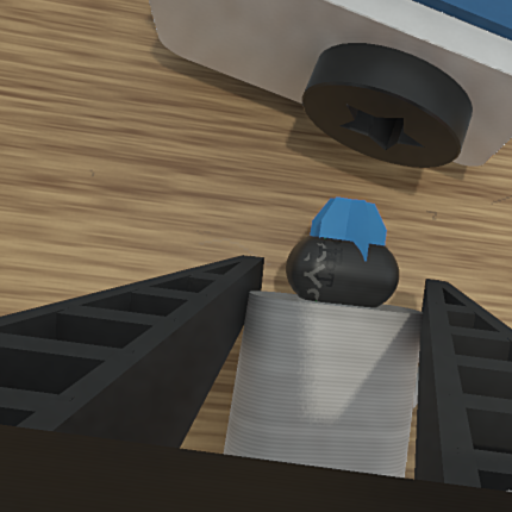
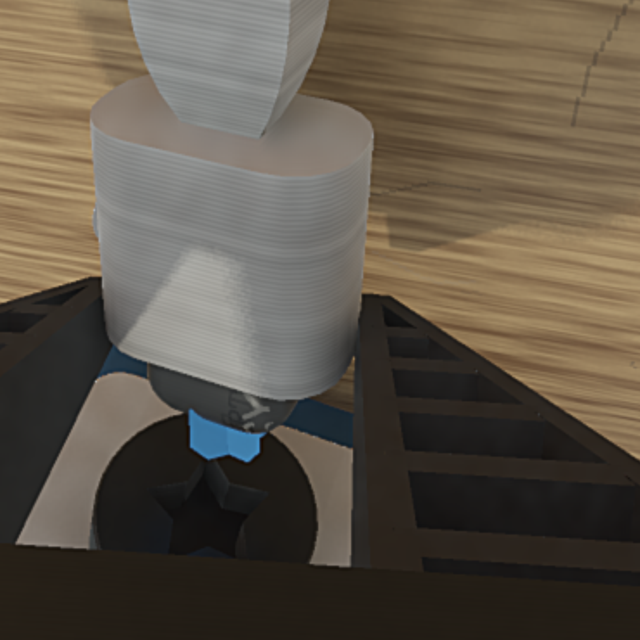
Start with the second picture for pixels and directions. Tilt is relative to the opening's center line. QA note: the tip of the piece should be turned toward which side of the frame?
Left
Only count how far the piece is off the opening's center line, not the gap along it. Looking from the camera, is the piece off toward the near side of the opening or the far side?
Far side
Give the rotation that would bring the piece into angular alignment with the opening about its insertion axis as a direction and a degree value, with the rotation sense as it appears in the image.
anticlockwise 9 deg
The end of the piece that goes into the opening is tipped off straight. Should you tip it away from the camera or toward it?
away
